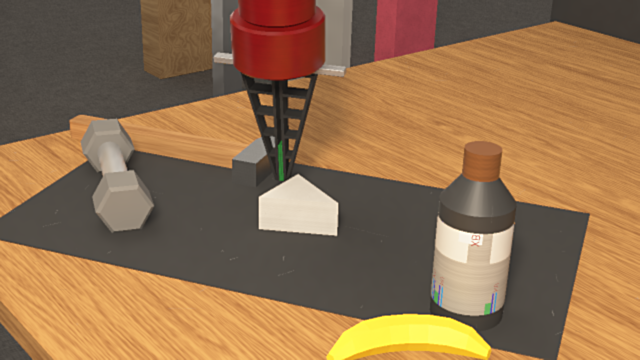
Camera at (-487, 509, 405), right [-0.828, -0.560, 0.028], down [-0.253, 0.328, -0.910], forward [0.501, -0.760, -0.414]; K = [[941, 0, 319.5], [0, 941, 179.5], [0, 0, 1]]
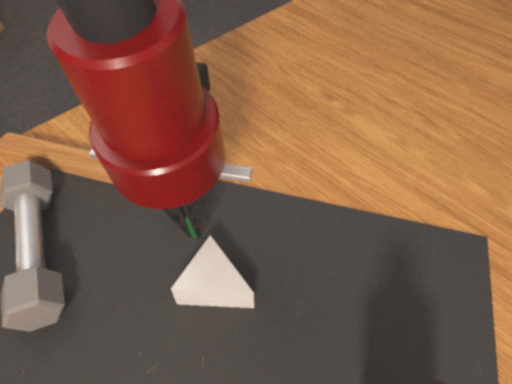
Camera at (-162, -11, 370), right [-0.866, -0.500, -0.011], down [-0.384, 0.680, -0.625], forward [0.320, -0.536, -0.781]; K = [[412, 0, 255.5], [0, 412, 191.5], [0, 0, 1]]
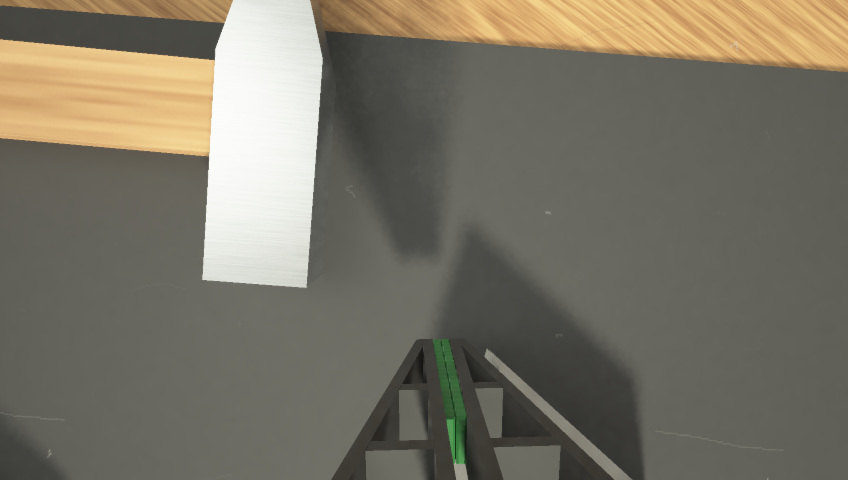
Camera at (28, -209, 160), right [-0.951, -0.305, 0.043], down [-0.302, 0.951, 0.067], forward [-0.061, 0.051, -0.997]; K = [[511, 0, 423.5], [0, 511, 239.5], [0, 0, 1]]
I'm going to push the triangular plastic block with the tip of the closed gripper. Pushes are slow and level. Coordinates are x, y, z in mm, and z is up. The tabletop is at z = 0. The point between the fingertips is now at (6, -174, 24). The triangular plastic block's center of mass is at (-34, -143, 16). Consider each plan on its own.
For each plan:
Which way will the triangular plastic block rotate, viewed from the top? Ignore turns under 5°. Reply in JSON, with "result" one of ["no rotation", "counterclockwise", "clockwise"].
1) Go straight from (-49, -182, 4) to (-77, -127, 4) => {"result": "clockwise"}
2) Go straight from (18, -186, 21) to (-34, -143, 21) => {"result": "clockwise"}
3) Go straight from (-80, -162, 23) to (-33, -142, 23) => {"result": "clockwise"}
